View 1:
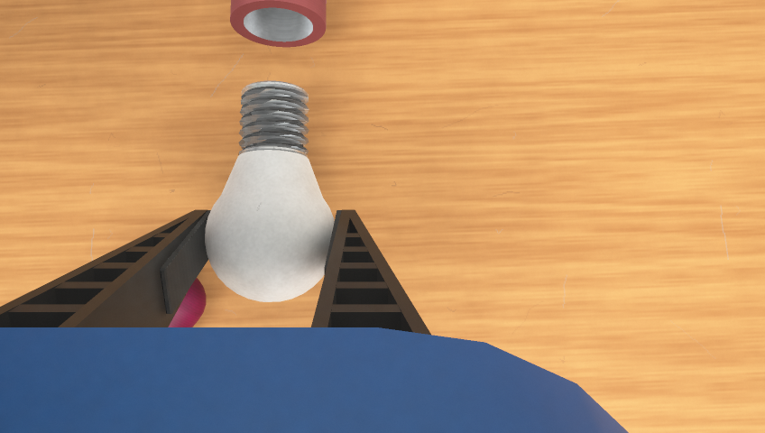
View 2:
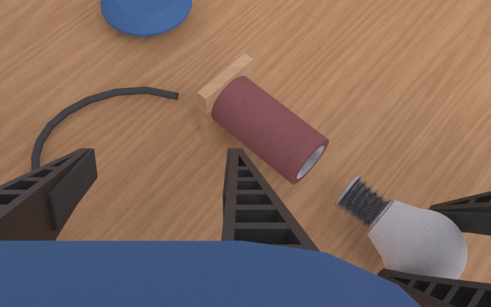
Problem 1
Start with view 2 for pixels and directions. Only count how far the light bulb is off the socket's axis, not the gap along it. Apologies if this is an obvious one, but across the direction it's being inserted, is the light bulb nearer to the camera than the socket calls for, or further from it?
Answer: nearer
